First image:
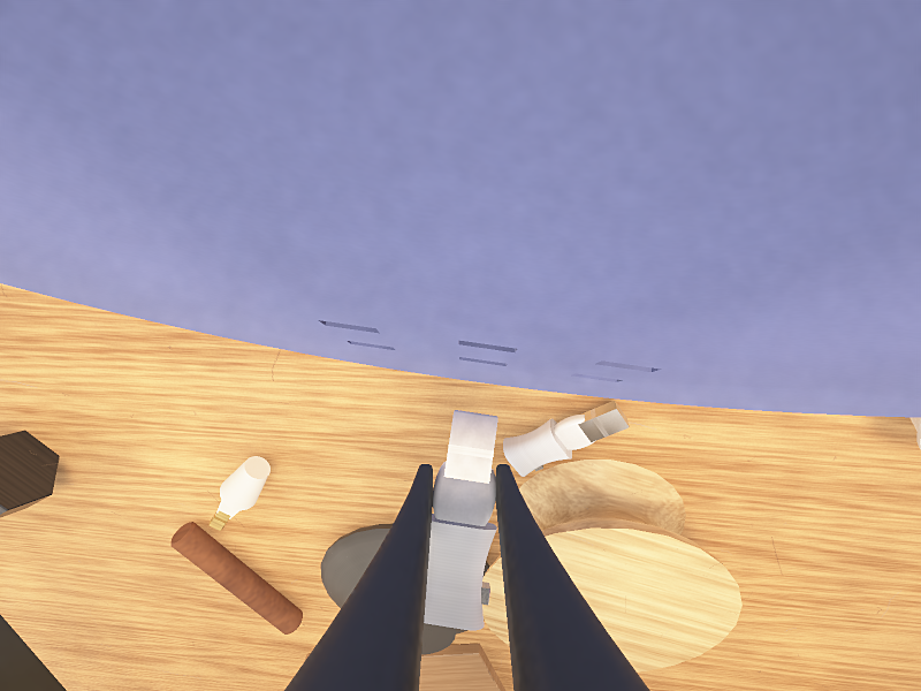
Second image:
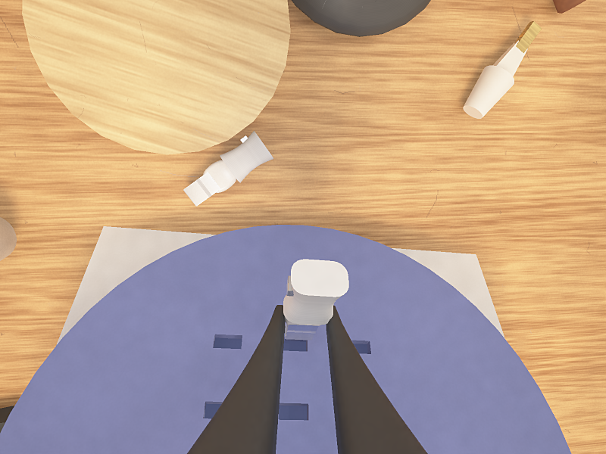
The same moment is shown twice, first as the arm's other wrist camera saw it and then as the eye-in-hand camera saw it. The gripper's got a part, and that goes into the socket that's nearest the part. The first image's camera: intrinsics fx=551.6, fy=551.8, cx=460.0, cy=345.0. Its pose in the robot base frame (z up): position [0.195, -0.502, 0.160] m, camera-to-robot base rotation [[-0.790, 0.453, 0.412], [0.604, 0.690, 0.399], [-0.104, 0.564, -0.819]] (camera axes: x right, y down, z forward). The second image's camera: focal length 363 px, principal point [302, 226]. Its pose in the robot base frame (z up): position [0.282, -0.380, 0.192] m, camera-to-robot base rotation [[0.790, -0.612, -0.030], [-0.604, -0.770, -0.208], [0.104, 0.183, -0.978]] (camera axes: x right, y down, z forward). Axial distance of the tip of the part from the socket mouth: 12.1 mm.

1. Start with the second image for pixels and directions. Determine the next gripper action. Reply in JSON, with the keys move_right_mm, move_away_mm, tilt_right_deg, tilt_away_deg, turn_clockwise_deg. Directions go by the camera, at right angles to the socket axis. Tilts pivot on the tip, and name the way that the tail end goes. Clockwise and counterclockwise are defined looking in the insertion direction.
{"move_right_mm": 0.0, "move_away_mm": 0.1, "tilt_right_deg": 0, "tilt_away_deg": 0, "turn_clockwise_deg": 0}
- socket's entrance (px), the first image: [483, 361]
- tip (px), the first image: [476, 413]
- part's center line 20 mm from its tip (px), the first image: [463, 501]
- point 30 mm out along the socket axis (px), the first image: [464, 492]
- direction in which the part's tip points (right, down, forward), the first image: [0.15, -0.98, 0.14]
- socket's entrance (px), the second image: [294, 344]
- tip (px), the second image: [298, 333]
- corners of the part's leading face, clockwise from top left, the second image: [285, 327], [310, 328], [310, 340], [285, 339]
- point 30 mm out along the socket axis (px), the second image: [305, 314]
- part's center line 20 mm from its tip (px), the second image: [306, 312]
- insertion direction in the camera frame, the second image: [-0.14, 0.59, 0.79]
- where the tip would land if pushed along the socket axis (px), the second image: [294, 344]
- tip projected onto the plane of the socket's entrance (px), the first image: [483, 361]
